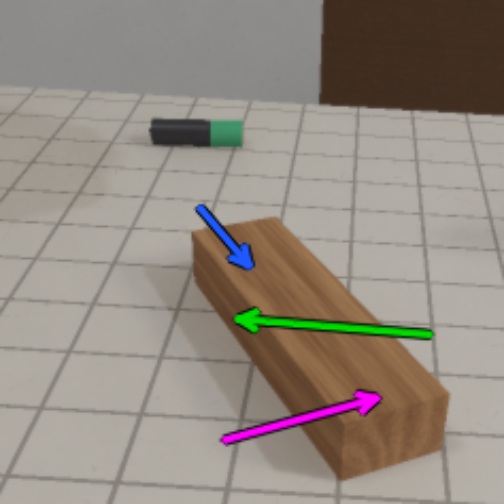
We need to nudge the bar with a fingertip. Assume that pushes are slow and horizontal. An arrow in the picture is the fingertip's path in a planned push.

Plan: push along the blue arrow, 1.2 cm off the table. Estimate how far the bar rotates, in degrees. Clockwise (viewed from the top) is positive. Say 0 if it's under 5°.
0
